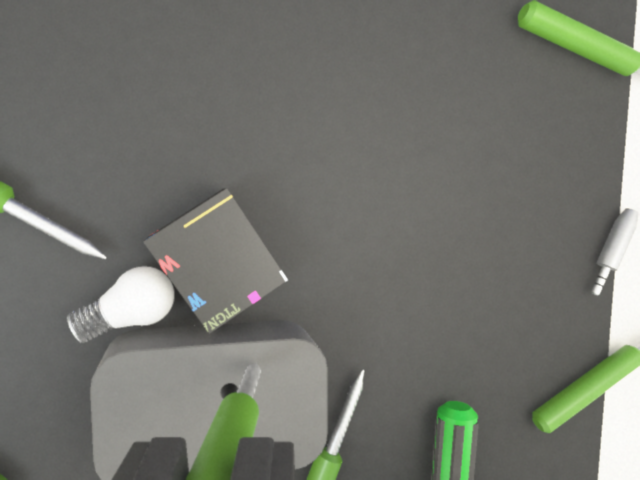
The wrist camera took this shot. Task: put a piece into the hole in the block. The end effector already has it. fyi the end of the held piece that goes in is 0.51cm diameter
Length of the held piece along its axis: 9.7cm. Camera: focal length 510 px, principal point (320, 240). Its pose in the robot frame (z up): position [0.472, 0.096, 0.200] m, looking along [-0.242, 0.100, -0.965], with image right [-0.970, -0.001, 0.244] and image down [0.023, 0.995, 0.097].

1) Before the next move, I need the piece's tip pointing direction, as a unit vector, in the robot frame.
[-0.24, 0.00, -0.97]

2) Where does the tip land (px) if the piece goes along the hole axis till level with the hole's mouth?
(256, 363)

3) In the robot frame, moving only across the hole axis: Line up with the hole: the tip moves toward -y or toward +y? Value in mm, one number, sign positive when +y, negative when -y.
9.4

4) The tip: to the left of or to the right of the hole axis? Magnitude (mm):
Right, 11.3 mm

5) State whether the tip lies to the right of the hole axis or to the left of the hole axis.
Right

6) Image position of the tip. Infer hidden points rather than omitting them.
(256, 363)

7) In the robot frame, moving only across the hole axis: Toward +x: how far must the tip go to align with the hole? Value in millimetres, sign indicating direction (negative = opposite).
9.3

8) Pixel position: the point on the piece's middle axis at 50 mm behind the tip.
(231, 432)

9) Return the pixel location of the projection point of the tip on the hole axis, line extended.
(229, 392)

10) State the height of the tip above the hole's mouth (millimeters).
0.2 mm

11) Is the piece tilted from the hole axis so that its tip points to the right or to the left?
Right

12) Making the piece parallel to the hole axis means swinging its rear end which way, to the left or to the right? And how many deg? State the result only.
Right, 14 degrees

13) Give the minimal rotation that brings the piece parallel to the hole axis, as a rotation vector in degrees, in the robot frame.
[0, -14, 0]

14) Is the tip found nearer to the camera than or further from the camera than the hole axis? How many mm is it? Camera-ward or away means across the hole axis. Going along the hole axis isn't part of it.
Nearer, 7.0 mm

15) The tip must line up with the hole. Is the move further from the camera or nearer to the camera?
Further

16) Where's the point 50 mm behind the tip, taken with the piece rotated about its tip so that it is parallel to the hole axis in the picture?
(280, 428)

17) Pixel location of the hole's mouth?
(229, 391)
